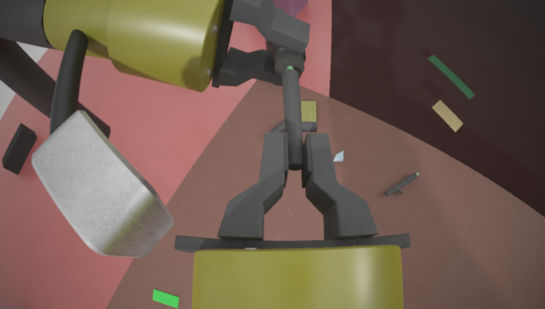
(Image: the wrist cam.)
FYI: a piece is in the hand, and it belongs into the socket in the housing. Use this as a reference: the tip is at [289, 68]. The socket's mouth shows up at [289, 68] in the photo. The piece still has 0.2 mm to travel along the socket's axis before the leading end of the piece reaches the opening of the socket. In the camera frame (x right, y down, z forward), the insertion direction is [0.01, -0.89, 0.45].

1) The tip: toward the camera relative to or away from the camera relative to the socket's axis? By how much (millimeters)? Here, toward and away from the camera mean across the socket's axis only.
0.2 mm toward
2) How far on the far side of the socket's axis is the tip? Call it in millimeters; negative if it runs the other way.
-0.2
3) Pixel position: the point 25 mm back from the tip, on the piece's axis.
[291, 99]
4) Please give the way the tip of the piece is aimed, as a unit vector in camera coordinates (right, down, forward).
[0.00, -0.89, 0.46]
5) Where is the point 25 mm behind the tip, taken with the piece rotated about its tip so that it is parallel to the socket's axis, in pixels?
[291, 100]
